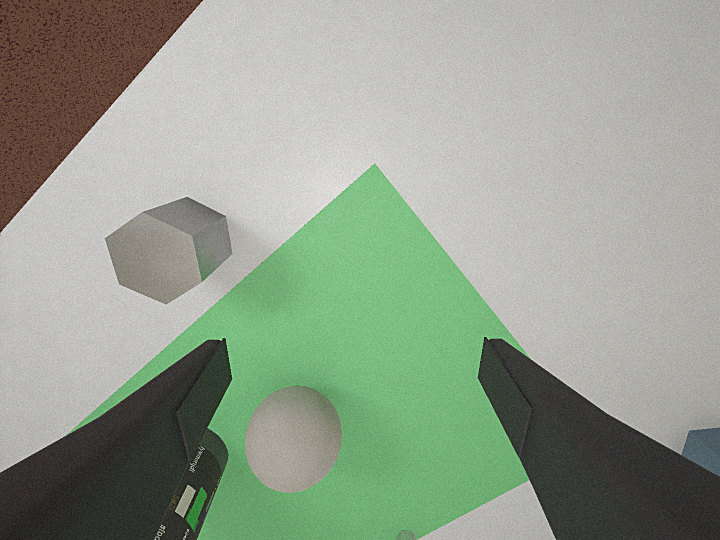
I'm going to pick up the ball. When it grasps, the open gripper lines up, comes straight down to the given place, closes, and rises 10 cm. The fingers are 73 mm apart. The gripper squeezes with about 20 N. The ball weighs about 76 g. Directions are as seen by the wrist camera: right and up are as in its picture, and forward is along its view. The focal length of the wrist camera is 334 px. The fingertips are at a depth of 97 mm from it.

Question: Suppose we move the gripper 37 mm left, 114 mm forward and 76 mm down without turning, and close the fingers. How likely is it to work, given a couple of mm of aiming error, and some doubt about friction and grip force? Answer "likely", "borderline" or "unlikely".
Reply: likely

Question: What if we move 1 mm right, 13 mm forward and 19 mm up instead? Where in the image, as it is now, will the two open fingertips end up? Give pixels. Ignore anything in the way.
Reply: (248, 289) and (470, 288)

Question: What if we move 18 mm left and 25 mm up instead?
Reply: (165, 271) and (417, 271)
